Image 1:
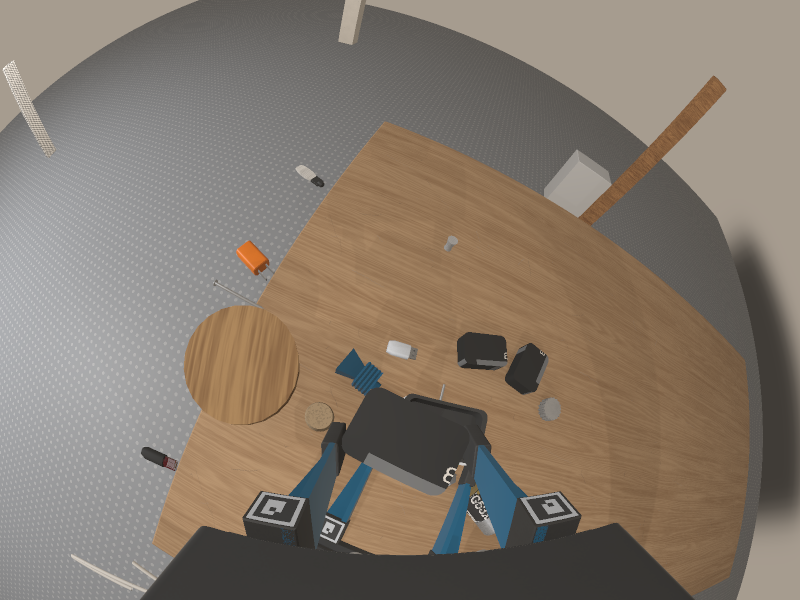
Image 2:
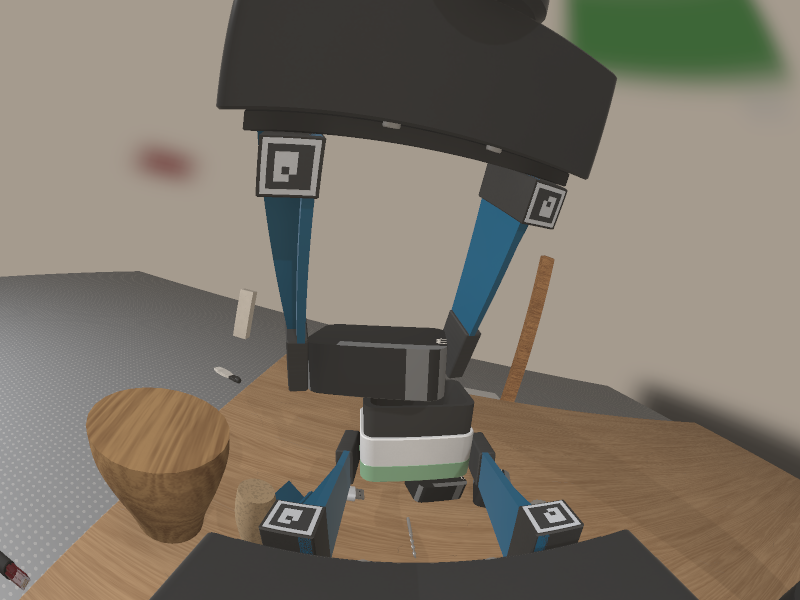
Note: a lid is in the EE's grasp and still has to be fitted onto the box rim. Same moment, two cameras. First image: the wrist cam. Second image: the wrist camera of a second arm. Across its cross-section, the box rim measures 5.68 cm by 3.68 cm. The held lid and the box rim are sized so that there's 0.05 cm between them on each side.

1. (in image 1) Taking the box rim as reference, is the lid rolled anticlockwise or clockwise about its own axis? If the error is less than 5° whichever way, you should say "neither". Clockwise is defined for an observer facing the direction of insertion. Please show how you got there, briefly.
Across its leading end, its midline runs from (359, 419) to (451, 464)
Matched to the box rim, that would run from (355, 428) to (454, 454)
So it's rolled about 12° clockwise
So: clockwise
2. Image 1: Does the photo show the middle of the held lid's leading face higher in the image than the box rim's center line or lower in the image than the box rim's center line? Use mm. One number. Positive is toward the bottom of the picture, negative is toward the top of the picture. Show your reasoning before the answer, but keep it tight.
Leading end at (404, 442), box rim at (442, 429)
Gap along the axis ≈ 12.7 mm
Pushed straight on, it lands at (403, 442)
Its miss has a component of 12.9 px toward the bottom of the picture
Scale that way ≈ 1.54 px/mm
Offset = 12.9 / 1.54 = 8.4 mm
So: 8.4
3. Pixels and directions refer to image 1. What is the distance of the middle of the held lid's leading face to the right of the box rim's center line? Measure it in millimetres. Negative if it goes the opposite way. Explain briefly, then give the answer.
Leading end at (404, 442), box rim at (442, 429)
Gap along the axis ≈ 12.7 mm
Pushed straight on, it lands at (403, 442)
Its miss has a component of 38.3 px to the left
Scale that way ≈ 1.57 px/mm
Offset = 38.3 / 1.57 = 24.4 mm
So: -24.4
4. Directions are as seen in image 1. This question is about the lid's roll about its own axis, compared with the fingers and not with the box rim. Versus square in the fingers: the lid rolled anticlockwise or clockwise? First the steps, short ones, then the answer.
Across its leading end, its midline runs from (359, 419) to (451, 464)
Square in the fingers, that would run from (353, 440) to (456, 442)
So it's rolled about 26° clockwise
So: clockwise
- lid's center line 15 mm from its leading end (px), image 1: (405, 442)
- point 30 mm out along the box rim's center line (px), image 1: (450, 426)
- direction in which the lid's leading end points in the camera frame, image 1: [-0.01, 0.44, 0.90]
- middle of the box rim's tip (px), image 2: (416, 392)
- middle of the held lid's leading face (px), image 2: (378, 380)
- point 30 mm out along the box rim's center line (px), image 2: (419, 338)
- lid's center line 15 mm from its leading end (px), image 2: (378, 350)
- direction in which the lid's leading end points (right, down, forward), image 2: [-0.02, 0.99, 0.14]
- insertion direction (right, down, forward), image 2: [-0.05, 0.99, 0.14]
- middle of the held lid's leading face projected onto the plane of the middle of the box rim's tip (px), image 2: (378, 404)
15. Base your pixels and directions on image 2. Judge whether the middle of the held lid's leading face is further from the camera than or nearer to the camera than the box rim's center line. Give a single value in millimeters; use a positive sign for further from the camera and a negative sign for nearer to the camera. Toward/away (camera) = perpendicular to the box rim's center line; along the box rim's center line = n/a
-17.1
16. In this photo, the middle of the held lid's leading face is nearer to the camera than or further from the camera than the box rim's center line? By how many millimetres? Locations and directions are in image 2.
17.1 mm nearer
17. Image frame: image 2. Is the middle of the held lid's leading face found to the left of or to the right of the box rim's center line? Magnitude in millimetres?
19.3 mm left
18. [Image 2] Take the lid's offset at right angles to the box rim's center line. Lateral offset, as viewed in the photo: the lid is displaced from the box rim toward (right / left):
Left
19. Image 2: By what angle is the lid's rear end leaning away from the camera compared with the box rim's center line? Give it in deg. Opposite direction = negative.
0
